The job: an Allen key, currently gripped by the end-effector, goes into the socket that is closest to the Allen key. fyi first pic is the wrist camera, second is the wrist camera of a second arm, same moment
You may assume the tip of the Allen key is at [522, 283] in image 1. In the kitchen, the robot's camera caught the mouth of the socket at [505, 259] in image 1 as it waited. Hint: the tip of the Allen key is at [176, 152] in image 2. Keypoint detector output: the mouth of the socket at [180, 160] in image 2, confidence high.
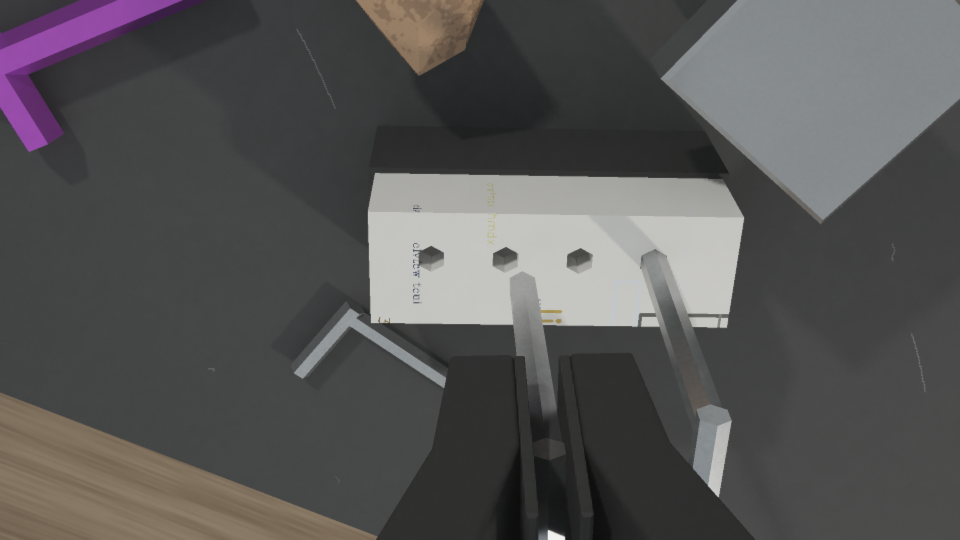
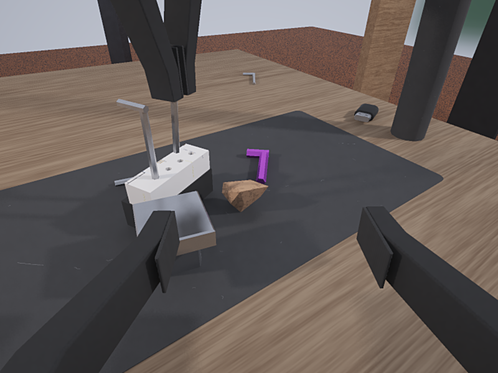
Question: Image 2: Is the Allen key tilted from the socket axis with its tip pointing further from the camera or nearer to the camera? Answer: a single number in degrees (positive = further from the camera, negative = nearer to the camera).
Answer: 3
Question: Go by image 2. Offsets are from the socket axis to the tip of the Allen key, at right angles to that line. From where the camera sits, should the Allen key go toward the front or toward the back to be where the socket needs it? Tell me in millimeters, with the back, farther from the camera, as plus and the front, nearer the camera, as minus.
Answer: +2.0 mm
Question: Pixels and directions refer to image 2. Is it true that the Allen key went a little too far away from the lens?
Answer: No
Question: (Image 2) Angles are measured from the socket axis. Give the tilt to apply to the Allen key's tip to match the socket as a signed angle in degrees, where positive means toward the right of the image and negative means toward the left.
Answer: +4°
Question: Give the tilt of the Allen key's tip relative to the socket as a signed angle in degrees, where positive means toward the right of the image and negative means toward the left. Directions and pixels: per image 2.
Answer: -4°
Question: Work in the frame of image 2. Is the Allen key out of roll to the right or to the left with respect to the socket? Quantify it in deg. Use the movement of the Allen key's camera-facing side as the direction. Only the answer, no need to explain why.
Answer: 2° right
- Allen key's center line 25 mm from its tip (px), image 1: [530, 345]
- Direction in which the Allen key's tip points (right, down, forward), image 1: [-0.02, -0.39, 0.92]
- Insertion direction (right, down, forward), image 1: [-0.02, -0.47, 0.88]
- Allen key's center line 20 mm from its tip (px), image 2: [175, 129]
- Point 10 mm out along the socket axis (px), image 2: [178, 150]
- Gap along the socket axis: 9.4 mm
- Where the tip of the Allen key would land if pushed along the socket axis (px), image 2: [177, 162]
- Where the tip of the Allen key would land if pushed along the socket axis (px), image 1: [519, 260]
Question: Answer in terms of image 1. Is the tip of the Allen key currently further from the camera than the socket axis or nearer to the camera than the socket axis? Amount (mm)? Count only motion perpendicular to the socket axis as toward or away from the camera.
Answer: 0.3 mm further
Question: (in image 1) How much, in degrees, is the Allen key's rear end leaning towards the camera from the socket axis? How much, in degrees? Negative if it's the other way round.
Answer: 5
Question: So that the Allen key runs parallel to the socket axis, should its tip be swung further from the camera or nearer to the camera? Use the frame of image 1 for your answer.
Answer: Nearer
